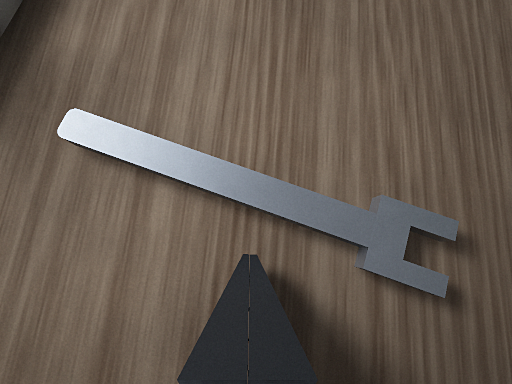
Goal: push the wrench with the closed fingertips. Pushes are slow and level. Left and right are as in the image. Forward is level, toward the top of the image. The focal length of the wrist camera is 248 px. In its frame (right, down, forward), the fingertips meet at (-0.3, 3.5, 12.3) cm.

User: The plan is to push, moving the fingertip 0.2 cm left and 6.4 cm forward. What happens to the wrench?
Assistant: It slides, and turns clockwise by about 15° (seen from above).
